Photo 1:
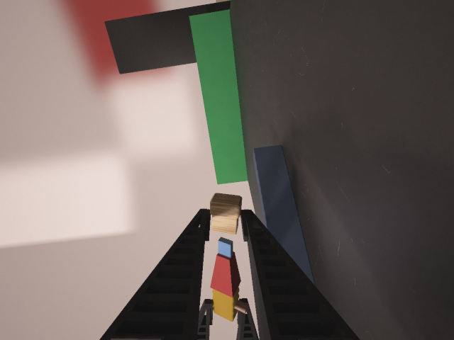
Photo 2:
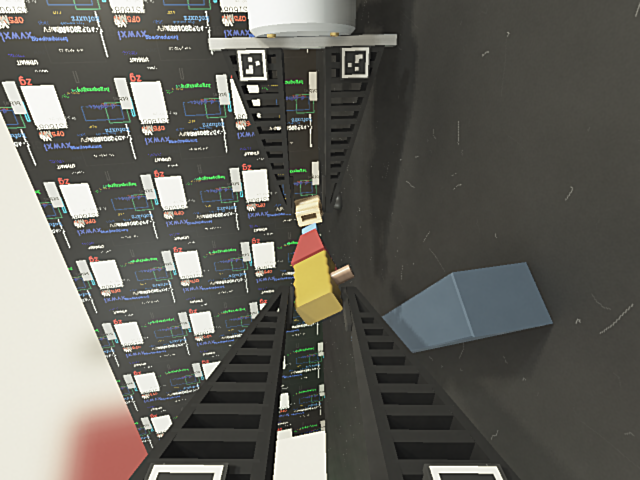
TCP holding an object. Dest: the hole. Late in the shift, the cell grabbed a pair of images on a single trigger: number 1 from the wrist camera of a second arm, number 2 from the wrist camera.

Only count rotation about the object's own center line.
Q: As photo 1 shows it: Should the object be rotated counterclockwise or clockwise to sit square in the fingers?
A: Counterclockwise
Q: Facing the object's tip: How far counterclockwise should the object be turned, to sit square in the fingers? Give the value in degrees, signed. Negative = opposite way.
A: 30
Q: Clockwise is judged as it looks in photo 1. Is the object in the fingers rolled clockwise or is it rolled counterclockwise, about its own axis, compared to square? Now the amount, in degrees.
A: Clockwise, 30°
